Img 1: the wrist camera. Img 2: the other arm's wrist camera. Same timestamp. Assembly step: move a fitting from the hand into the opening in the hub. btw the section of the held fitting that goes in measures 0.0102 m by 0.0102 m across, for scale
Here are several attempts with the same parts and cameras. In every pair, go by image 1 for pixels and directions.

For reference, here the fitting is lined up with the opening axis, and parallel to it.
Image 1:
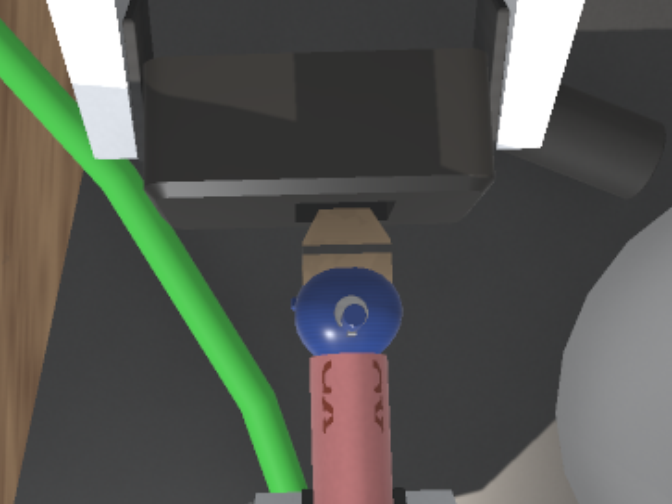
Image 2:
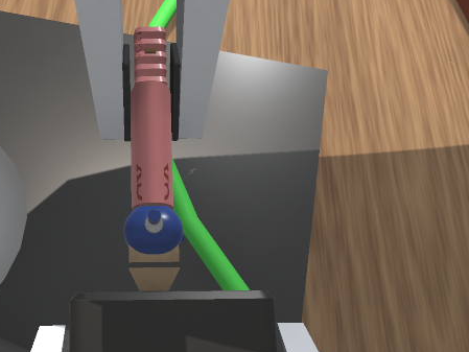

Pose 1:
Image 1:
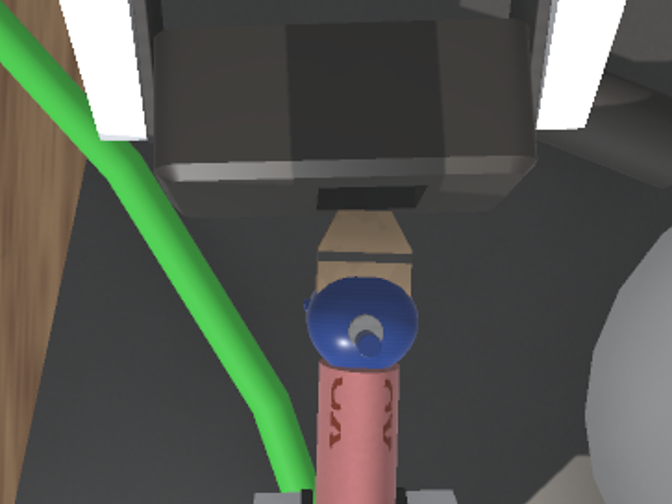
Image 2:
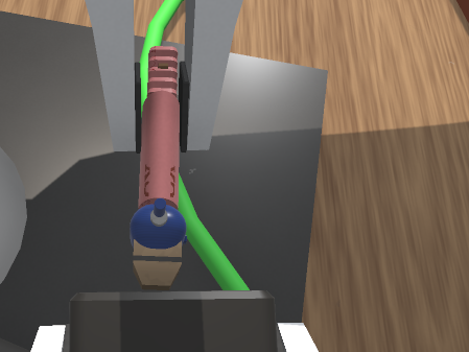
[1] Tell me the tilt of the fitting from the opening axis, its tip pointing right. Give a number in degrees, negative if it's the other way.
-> 4
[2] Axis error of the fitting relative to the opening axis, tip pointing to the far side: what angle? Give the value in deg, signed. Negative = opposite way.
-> -9
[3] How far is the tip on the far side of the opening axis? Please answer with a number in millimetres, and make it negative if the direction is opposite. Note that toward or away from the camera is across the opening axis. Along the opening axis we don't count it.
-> 3
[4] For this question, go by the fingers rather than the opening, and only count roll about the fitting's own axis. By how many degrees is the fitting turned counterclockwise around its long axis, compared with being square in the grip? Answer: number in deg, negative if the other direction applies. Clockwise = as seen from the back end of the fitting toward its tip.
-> 0
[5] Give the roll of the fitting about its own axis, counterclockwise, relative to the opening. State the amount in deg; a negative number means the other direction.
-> 0

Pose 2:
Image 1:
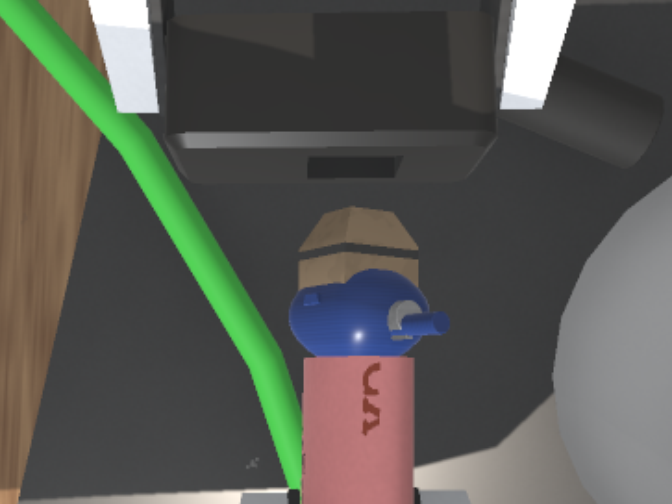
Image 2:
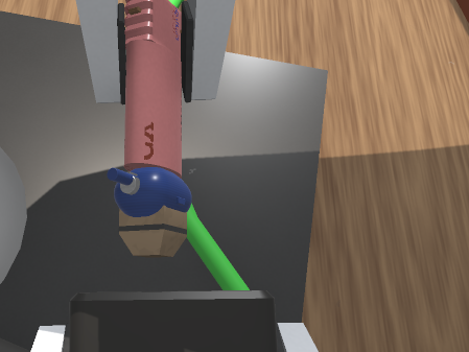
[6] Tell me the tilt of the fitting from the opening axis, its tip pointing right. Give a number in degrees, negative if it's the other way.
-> 2
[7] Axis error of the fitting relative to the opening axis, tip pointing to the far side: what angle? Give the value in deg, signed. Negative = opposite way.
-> -1
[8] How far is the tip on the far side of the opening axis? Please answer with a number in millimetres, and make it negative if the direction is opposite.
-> -6
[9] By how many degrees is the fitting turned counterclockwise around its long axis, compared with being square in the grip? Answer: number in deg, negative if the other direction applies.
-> -30
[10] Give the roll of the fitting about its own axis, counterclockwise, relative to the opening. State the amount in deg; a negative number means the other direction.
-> -30

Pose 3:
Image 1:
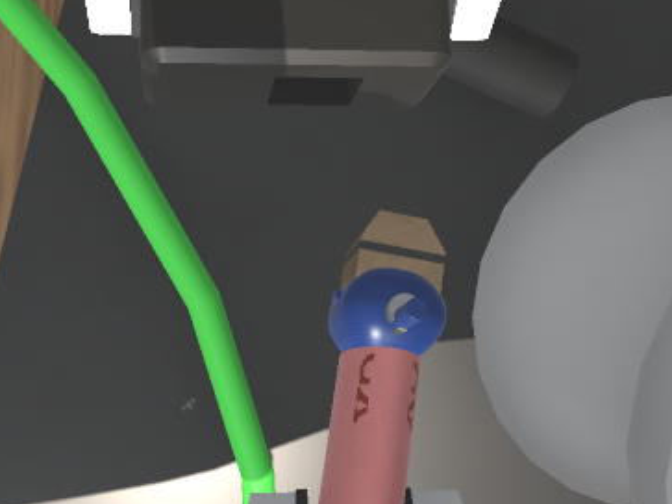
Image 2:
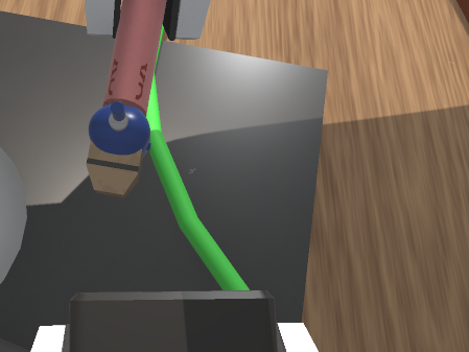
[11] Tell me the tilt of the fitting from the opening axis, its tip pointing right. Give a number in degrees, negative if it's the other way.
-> 10
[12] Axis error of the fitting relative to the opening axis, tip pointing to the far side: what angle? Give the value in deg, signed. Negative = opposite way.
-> 6
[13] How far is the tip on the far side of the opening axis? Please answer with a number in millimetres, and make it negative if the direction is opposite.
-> -7
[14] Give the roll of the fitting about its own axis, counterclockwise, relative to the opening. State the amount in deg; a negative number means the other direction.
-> -1

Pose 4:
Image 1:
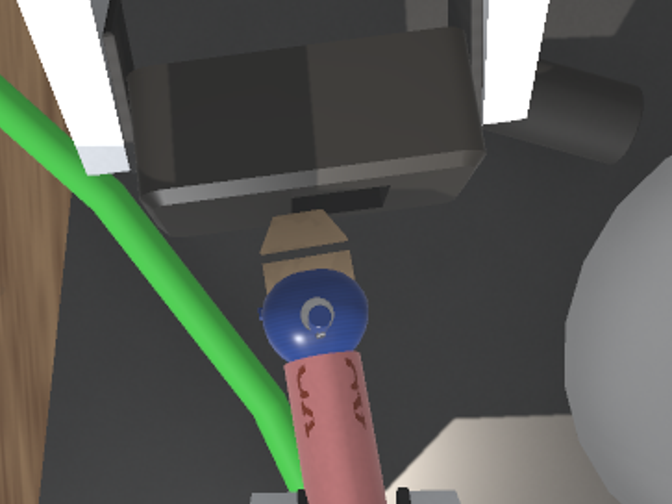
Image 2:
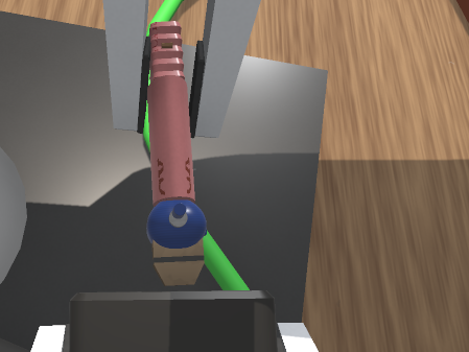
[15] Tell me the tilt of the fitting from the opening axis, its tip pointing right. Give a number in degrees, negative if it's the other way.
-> -2
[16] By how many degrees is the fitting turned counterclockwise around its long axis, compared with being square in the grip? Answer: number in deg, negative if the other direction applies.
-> 0
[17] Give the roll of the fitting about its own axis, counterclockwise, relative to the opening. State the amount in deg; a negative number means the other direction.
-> 0
